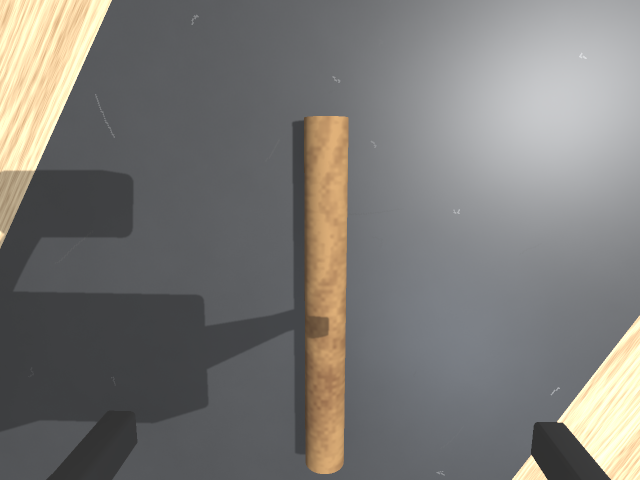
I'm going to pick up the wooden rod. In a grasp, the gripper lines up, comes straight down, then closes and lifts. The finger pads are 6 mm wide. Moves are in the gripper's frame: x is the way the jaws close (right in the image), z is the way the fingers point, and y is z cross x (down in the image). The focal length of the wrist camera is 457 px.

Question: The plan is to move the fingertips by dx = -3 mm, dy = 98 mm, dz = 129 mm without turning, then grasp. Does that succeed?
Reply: Yes

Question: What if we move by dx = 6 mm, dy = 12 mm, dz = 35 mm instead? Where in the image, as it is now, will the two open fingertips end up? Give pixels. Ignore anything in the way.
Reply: (202, 397) and (500, 404)

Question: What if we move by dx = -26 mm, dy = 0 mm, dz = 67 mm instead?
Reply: (143, 324) and (390, 329)

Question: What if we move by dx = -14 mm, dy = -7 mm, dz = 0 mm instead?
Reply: (81, 400) and (477, 410)
